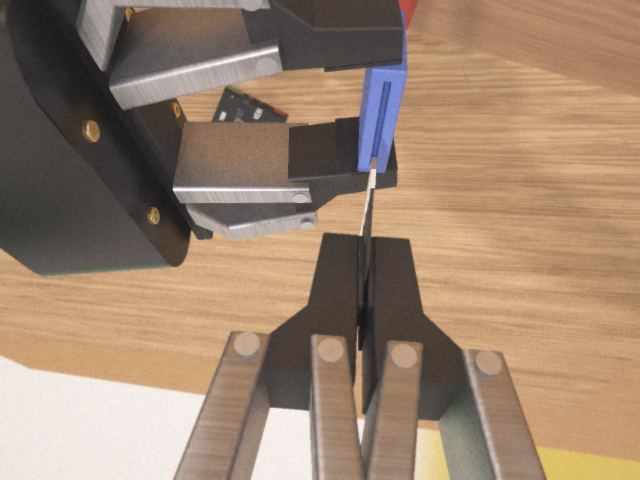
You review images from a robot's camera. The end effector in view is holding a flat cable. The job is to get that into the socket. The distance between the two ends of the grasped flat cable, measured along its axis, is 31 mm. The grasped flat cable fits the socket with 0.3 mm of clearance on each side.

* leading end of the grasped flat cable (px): (367, 196)
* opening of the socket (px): (379, 128)
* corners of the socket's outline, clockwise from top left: (384, 82), (391, 82), (375, 165), (369, 165)
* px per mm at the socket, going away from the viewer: 2.9
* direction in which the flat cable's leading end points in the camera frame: [0.11, -0.80, 0.59]
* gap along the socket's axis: 12.8 mm
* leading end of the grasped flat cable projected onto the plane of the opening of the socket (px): (368, 159)
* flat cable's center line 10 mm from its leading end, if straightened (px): (366, 228)
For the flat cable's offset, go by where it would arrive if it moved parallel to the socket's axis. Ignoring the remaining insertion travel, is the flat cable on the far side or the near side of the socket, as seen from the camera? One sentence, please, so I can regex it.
It is on the far side.
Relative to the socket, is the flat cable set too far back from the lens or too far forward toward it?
Too far back from the lens, 11.8 mm.
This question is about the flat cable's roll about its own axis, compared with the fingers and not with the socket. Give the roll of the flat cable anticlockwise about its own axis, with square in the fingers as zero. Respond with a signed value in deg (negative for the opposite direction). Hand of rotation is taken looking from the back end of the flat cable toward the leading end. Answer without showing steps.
0
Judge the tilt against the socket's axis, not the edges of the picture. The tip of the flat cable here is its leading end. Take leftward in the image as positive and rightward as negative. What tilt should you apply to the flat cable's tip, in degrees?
2°
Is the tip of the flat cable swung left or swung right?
It's swung right.
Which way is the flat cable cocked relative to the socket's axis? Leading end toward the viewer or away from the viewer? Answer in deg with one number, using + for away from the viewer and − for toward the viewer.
+5
